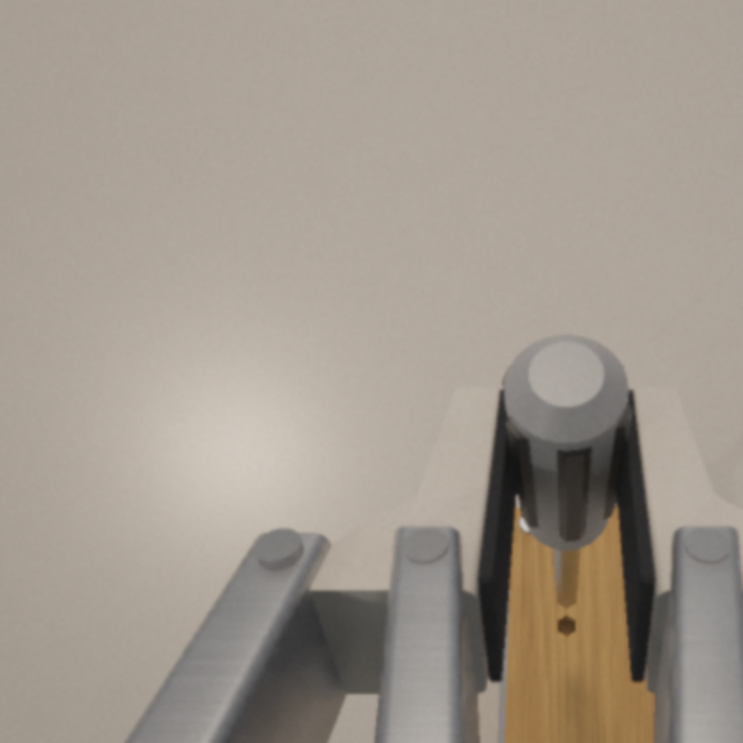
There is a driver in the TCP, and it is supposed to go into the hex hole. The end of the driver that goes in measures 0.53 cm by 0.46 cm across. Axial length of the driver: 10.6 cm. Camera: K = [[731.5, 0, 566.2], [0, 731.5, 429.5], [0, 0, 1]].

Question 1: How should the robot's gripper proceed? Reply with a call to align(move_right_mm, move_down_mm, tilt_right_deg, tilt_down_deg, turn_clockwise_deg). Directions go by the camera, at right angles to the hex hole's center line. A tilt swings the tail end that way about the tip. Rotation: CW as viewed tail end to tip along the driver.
align(0.0, -0.1, 0, 0, 0)
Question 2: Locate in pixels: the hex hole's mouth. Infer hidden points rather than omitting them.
(566, 625)
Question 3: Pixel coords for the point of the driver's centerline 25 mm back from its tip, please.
(566, 569)
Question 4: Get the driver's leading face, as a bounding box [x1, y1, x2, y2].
[556, 587, 576, 608]
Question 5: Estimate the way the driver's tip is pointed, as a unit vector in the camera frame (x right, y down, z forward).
[0.00, 0.45, 0.89]
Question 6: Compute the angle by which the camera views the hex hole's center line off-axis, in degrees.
12 degrees
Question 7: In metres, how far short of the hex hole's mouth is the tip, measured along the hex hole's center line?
Hard to tell from nearly end-on: probably 0.0260 to 0.0490 m. A side view would help.
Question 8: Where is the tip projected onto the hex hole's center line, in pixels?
(566, 597)
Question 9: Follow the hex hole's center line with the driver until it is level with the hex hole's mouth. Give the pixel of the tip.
(566, 626)
